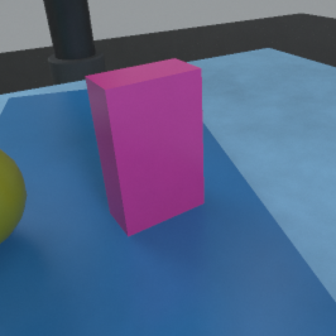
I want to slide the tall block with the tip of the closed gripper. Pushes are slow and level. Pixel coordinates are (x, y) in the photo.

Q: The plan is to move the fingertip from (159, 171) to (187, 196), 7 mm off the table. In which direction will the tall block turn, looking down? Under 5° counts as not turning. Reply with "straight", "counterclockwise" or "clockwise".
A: clockwise
